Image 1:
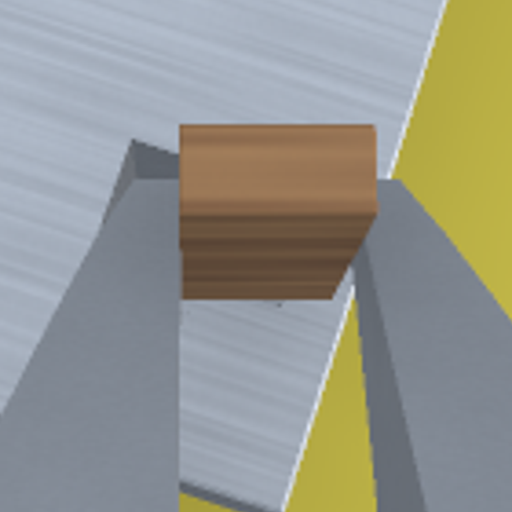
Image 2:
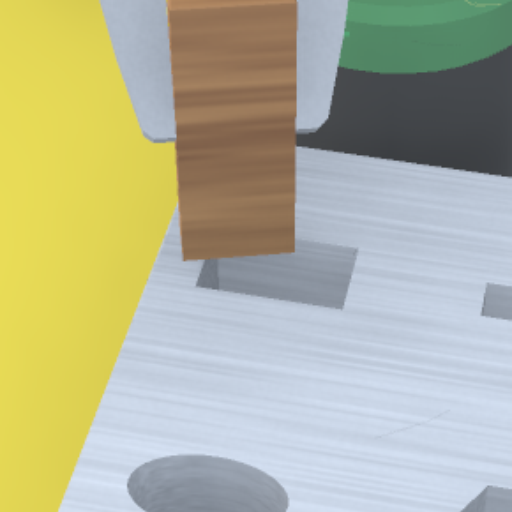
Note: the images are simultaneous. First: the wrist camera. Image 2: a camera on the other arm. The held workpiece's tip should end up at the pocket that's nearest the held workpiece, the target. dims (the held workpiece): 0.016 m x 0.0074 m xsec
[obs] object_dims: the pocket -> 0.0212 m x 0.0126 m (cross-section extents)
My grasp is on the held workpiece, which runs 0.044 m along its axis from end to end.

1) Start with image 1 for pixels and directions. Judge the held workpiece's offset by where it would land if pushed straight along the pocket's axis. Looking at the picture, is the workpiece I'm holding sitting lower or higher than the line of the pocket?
lower
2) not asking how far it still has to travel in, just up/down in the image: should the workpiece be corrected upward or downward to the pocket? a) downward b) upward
b
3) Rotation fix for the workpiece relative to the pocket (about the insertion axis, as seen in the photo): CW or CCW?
CW
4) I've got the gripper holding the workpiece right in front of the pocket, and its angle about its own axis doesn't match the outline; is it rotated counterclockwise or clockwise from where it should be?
It's rotated 18.6° counterclockwise from where it should be.
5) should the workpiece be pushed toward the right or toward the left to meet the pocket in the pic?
toward the left
